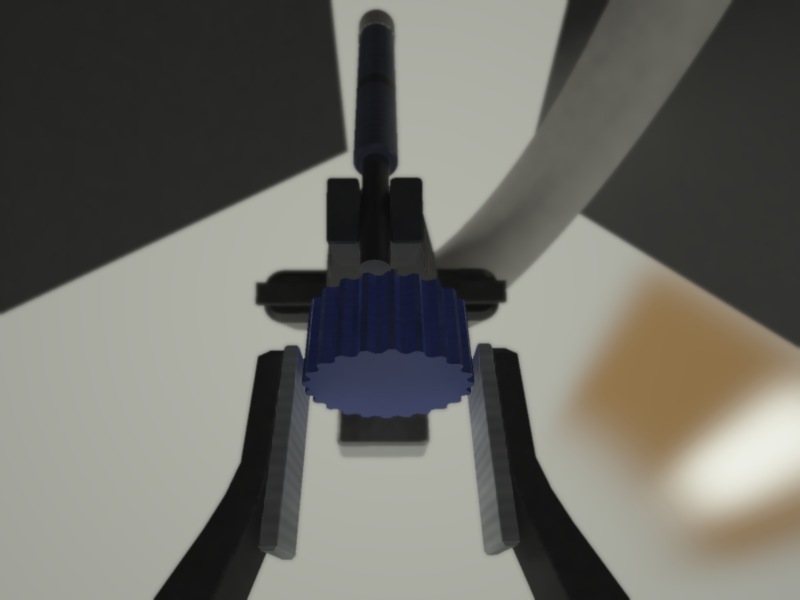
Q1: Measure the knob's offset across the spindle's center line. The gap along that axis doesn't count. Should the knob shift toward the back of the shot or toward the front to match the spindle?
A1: Toward the back
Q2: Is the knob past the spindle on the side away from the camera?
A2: No
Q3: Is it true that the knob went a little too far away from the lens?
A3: No
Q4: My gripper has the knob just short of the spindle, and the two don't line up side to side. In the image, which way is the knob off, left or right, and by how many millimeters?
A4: Right, 3 mm
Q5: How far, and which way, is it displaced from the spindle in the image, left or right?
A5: 3 mm right
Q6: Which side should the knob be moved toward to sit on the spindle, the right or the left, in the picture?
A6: left
